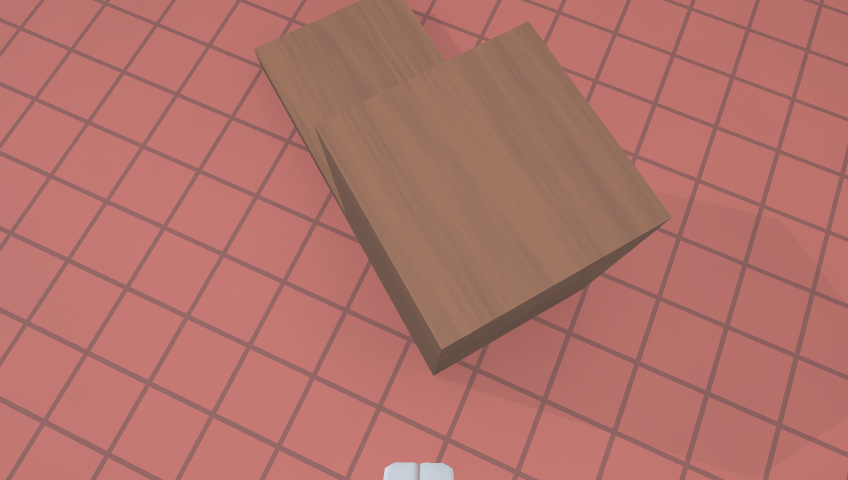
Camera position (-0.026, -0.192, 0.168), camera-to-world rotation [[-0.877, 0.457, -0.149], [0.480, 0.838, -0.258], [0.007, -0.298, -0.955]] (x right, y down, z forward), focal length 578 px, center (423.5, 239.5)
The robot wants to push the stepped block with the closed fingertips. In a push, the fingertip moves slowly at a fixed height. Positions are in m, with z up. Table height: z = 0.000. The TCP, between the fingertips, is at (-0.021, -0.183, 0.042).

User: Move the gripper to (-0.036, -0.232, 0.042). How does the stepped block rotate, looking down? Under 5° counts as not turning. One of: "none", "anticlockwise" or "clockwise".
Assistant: none

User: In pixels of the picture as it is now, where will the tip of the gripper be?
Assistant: (374, 240)
